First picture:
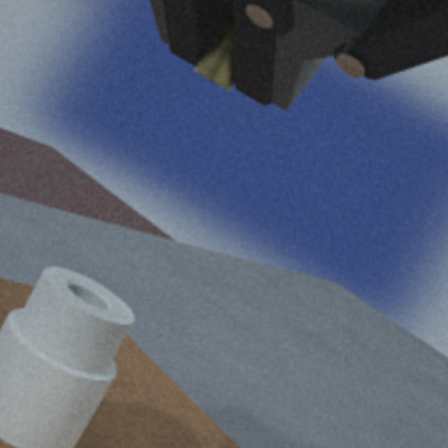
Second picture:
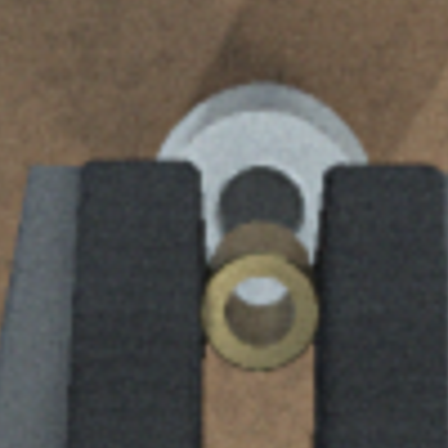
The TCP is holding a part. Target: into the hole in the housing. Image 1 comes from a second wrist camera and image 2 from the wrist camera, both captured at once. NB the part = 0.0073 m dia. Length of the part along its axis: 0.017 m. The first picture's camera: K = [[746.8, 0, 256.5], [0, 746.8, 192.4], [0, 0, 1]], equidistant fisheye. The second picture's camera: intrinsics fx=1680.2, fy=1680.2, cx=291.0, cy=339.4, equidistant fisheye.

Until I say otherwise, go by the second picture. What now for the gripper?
It's lined up and straight, so guide it straight in.
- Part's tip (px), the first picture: [212, 80]
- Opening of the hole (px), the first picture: [89, 294]
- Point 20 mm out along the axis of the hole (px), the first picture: [141, 201]
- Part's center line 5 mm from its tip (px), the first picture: [226, 56]
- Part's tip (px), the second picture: [260, 274]
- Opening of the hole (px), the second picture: [261, 210]
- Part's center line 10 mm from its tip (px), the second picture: [260, 295]
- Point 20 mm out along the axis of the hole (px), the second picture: [261, 233]
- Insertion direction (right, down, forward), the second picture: [-0.02, -0.18, 0.98]
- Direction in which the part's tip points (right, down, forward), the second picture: [-0.02, -0.18, 0.98]
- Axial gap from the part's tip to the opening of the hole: 45.0 mm
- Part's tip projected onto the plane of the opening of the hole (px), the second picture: [261, 210]
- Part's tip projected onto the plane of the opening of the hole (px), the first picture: [89, 294]

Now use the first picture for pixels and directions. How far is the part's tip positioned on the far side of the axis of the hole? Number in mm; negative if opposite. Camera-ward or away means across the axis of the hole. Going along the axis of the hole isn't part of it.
0.0
